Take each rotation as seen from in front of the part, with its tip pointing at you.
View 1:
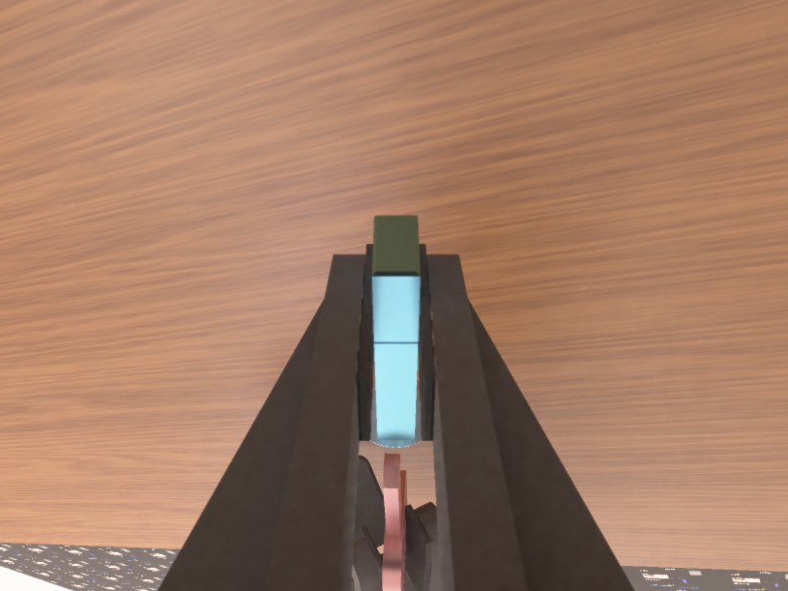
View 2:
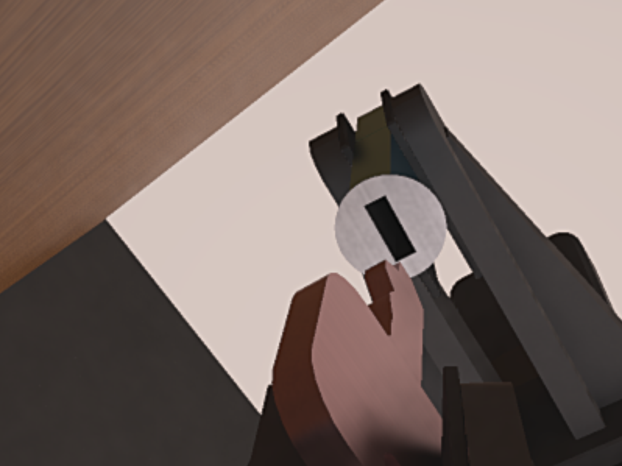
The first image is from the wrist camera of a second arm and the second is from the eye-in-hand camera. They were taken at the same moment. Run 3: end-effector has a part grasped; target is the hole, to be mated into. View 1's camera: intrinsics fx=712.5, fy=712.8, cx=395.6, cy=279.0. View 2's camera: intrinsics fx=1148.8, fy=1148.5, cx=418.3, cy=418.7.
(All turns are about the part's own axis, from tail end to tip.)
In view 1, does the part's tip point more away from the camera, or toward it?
toward

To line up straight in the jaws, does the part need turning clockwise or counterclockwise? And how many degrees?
counterclockwise, 31°
